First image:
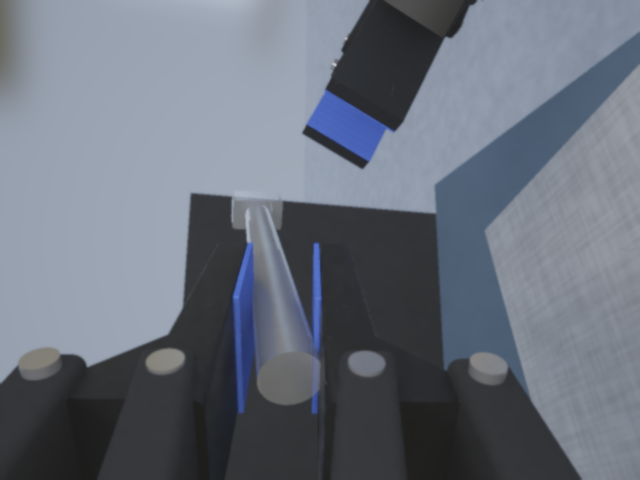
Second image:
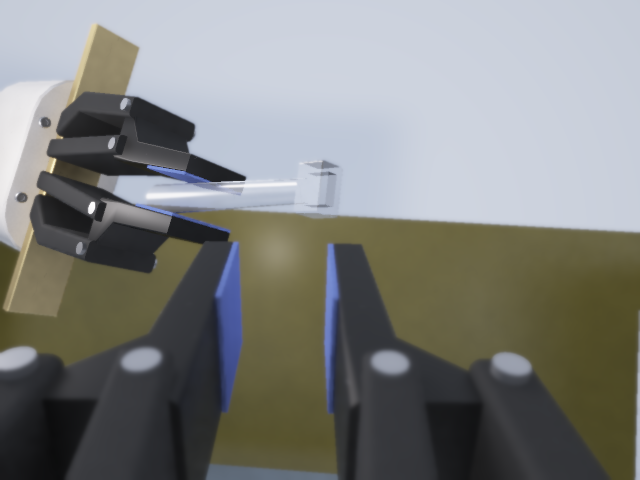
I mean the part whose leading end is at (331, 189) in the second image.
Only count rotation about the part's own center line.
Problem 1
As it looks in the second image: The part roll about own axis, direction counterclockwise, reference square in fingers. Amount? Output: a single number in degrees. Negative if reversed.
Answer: 4

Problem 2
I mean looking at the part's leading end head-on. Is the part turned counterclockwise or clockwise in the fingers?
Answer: counterclockwise

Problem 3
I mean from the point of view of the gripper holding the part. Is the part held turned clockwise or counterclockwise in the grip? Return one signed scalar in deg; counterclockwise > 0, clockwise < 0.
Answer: -4
